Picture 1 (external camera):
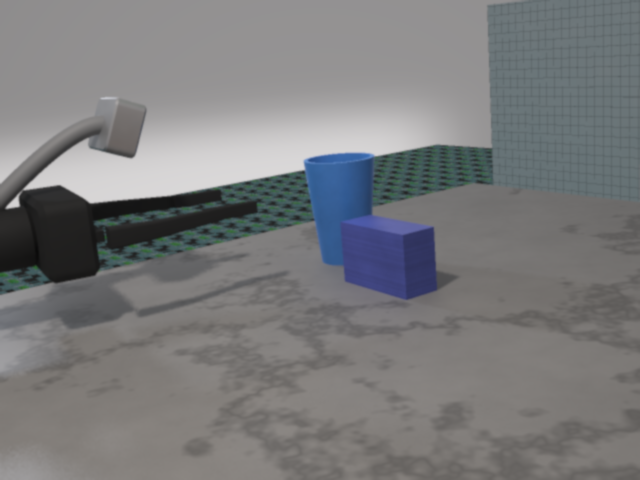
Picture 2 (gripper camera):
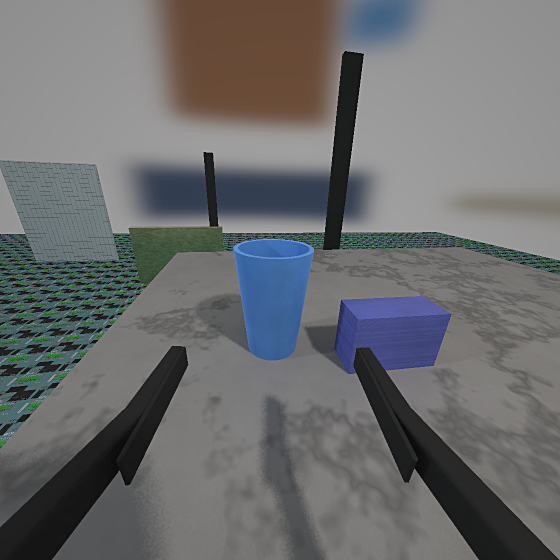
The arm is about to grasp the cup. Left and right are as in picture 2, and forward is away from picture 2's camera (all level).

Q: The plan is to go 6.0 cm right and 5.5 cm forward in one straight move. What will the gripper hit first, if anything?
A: Nothing
